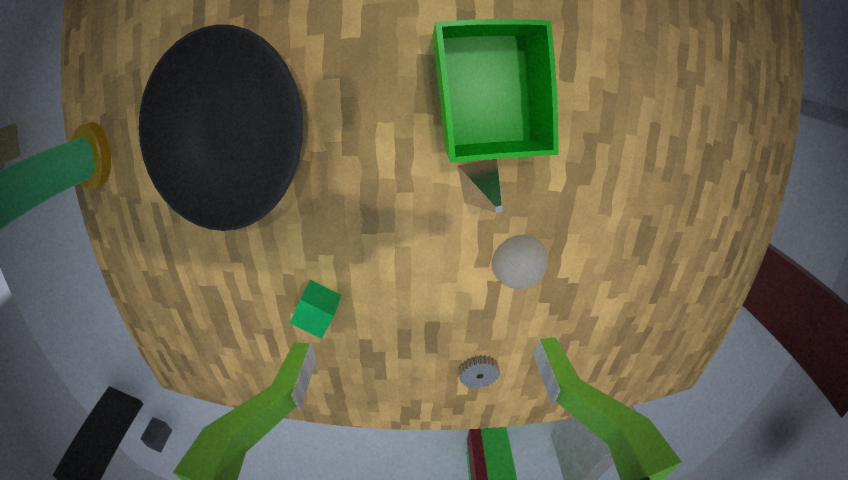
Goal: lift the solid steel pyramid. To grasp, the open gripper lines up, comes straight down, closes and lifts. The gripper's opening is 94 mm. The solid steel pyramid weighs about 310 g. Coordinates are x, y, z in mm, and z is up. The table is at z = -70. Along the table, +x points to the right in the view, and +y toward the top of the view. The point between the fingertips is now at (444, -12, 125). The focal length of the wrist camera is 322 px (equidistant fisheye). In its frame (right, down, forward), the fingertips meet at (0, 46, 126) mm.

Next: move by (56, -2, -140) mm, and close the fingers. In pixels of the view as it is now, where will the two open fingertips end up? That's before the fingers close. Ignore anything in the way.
(433, 224) and (546, 222)

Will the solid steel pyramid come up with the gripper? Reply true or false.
false
